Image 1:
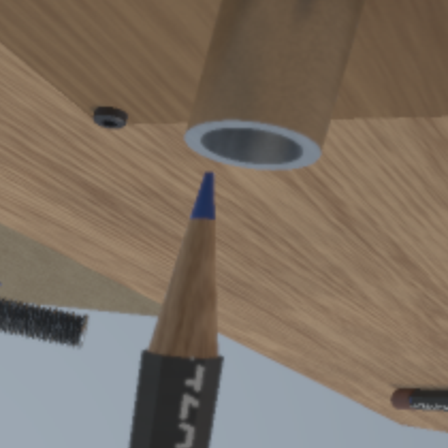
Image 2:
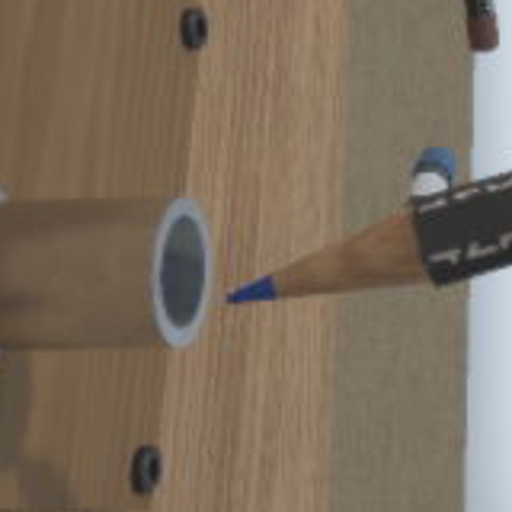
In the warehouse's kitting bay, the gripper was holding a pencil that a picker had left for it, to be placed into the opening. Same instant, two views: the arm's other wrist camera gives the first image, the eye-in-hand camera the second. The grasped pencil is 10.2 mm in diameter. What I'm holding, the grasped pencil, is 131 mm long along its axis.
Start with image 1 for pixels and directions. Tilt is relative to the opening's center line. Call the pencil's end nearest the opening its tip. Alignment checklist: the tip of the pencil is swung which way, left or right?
left
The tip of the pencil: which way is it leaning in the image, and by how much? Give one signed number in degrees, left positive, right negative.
7.1°
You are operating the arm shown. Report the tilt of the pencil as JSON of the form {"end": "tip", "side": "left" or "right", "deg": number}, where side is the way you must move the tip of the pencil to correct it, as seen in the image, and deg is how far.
{"end": "tip", "side": "right", "deg": 7.1}
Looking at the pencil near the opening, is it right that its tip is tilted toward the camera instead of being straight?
Yes
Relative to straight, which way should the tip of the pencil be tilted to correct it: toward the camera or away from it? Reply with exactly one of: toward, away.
away
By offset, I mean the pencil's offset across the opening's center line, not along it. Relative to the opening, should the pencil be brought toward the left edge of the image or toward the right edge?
It should be brought toward the right edge.
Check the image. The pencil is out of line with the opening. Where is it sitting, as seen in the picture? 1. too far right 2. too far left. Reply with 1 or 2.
2
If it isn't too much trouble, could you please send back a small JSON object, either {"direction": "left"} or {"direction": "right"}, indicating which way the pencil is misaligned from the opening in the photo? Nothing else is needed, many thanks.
{"direction": "left"}
